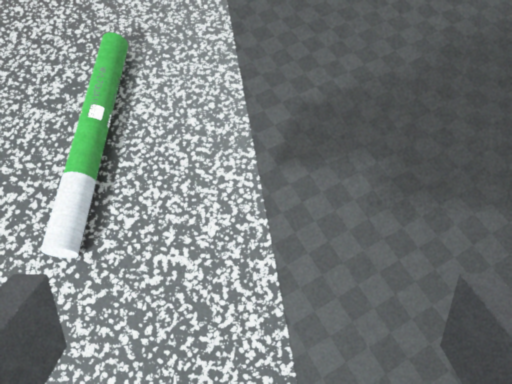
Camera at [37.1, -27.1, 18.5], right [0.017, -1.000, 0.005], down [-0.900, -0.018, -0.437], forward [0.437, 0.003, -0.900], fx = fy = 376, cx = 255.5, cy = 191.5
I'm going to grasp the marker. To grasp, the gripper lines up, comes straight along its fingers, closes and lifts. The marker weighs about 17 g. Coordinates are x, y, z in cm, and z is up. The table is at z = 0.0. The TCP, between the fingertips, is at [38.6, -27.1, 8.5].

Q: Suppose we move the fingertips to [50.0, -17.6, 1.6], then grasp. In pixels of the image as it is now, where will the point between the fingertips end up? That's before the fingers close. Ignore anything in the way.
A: [86, 113]

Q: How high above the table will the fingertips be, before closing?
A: 1.6 cm

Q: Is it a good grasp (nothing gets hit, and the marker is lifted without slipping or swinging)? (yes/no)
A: yes

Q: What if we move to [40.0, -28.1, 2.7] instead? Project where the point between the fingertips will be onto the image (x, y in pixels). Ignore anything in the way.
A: [280, 298]

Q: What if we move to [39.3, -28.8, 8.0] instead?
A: [317, 288]
